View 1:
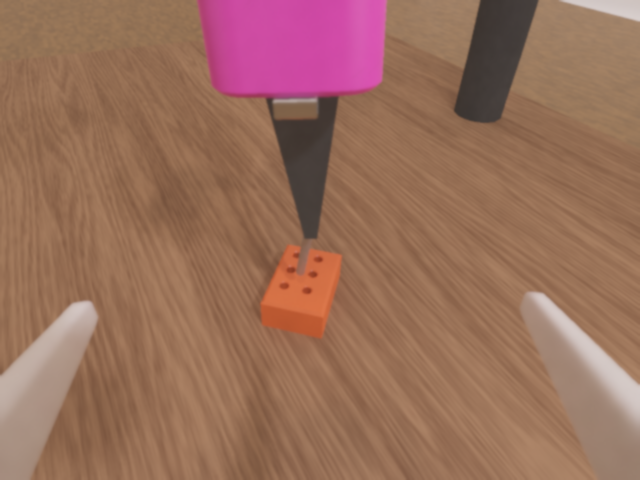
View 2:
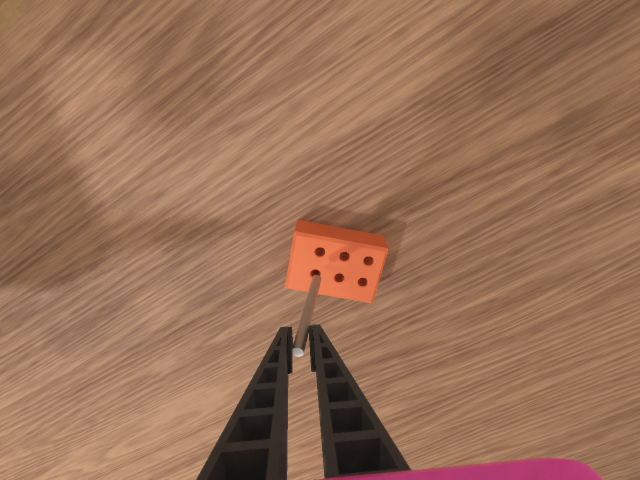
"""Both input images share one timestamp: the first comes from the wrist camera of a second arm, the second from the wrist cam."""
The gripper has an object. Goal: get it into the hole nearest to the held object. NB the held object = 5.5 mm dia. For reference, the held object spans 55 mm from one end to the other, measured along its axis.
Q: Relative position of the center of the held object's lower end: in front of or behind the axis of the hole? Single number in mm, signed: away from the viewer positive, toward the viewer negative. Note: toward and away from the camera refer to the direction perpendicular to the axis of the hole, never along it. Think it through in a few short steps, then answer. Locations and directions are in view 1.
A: View 1: tip at (300, 272), hole at (307, 290)
View 2: tip at (316, 278), hole at (315, 274)
Let g be the gap along the axis, d the offset away from view 1's camera, and s the offset to the right in view 1
s ≈ -4.6 mm
In view 1 it looks 10.8 mm out along the axis: 0.68 g + 0.73 d + 0.01 s = 10.8
In view 2 it looks 0.9 mm across the axis (right is positive): 0.99 d + 0.1 s = 0.9
Solving: g = 14.5 mm, d = 1.4 mm
Answer: 1.4
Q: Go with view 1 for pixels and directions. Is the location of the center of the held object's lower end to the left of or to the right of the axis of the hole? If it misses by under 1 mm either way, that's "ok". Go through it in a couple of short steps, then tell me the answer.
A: Tip at (300, 272), hole at (307, 290)
Gap along the axis ≈ 14.5 mm
Pushed straight in, it lands at (299, 288)
Its miss has a component of 7.2 px to the left
Scale that way ≈ 1.56 px/mm
Offset = 7.2 / 1.56 = 4.6 mm
Answer: left
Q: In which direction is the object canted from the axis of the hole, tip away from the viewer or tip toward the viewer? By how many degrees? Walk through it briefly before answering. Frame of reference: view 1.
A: If it were straight, the object would be seen about 45° from end-on
It's seen about 37° from end-on
Its rear end leans 45 - 37 = 8° toward the viewer, so its tip points away from the viewer
Answer: away, 8 deg
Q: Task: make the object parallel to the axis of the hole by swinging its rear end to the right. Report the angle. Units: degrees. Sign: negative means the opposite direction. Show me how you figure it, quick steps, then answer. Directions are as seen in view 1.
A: Tip at (300, 272)
20 mm back along its center line: (304, 251)
If it were straight, that would be at (300, 248)
The difference has a component of 3.9 px to the right
At about 1.7 px/mm, that's 3.9 / 1.7 = 2.3 mm
Its rear end leans asin(2.3 / 20) = 7° that way, so its tip points to the left
Answer: -7
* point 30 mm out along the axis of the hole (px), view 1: (308, 255)
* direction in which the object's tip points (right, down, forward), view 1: [-0.16, 0.65, 0.74]
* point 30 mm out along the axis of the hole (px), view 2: (314, 300)
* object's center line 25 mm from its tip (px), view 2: (309, 307)
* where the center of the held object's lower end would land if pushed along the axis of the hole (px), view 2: (317, 267)
